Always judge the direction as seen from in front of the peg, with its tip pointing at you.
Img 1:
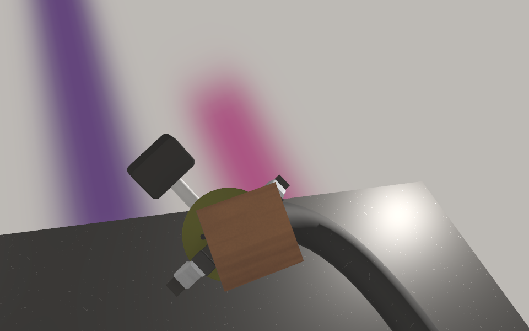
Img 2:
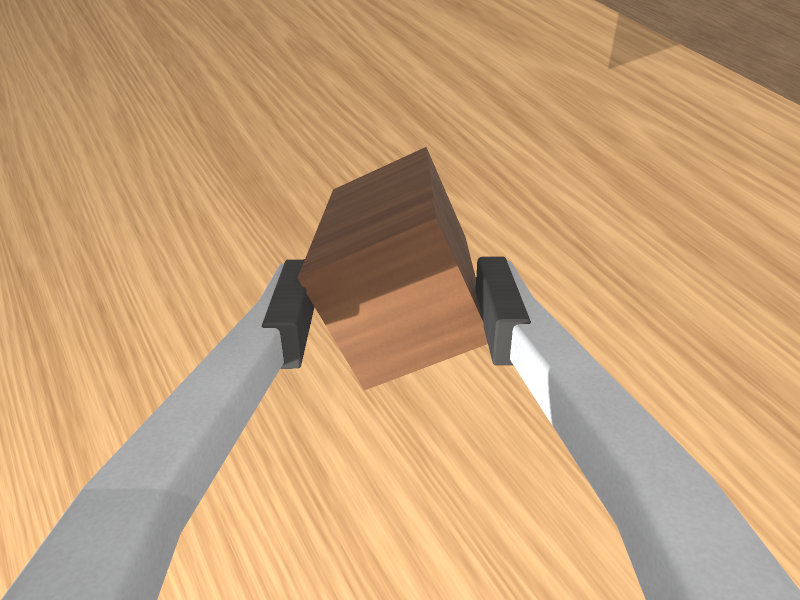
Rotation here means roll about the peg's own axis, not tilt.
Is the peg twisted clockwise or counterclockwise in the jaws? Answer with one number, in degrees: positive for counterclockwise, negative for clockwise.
-24
